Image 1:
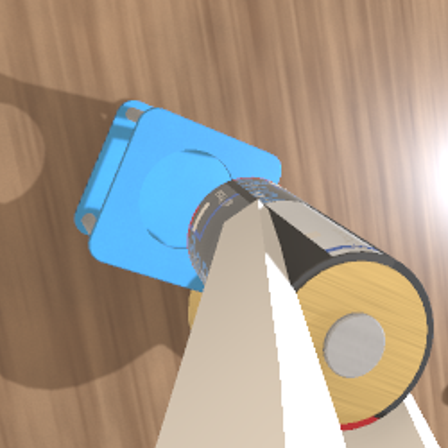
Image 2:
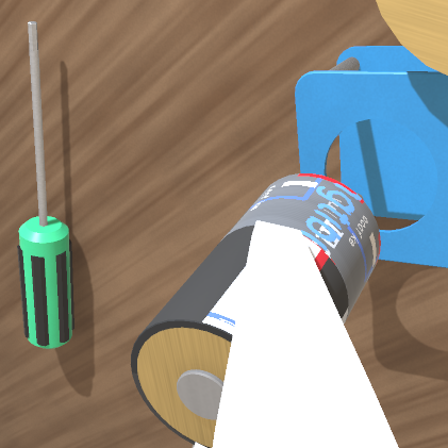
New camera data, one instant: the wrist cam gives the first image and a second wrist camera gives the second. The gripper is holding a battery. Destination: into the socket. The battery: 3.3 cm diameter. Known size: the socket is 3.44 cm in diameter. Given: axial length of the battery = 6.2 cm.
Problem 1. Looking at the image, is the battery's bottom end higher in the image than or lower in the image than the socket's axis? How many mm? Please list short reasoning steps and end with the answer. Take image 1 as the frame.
Tip at [246, 236], socket at [188, 199]
Gap along the axis ≈ 44.6 mm
Pushed straight in, it lands at [192, 199]
Its miss has a component of 0.3 px toward the top of the picture
Scale that way ≈ 2.89 px/mm
Offset = 0.3 / 2.89 = 0.1 mm
=> higher, 0.1 mm
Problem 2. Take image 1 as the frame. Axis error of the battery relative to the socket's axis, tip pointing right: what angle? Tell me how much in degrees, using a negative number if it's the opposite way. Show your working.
Tip at [246, 236]
50 mm back along its center line: [325, 316]
If it were straight, that would be at [349, 308]
The difference has a component of 23.8 px left
At about 4.52 px/mm, that's 23.8 / 4.52 = 5.3 mm
Its tail end leans asin(5.3 / 50) = 6° that way, so its tip points right
=> 6
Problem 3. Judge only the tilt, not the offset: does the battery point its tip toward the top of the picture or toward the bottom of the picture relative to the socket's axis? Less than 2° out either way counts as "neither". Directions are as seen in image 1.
neither
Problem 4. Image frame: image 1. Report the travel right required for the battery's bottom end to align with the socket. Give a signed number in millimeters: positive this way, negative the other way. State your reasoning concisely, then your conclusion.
Tip at [246, 236], socket at [188, 199]
Gap along the axis ≈ 44.6 mm
Pushed straight in, it lands at [192, 199]
Its miss has a component of 4.5 px right
Scale that way ≈ 2.8 px/mm
Offset = 4.5 / 2.8 = 1.6 mm
=> -1.6
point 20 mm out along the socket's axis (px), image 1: [209, 214]
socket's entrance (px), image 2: [379, 177]
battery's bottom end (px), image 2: [315, 234]
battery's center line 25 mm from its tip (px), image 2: [277, 289]
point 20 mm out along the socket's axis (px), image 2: [354, 203]
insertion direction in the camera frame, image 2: [0.46, -0.48, 0.75]
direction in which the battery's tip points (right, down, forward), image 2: [0.40, -0.56, 0.73]
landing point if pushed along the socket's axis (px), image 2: [376, 172]
